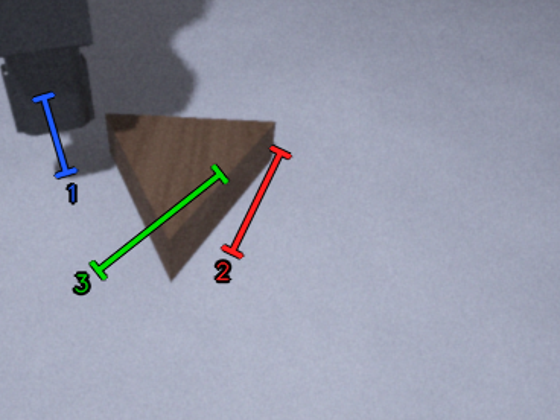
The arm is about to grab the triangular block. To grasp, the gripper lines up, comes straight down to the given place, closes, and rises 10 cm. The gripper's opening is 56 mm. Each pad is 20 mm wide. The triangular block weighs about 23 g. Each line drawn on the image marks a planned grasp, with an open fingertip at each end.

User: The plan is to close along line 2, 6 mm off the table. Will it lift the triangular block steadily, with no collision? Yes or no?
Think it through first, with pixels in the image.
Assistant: Open fingertips: (232, 251) and (280, 152)
Way in: a finger hits the triangular block at (264, 121).
Answer: No
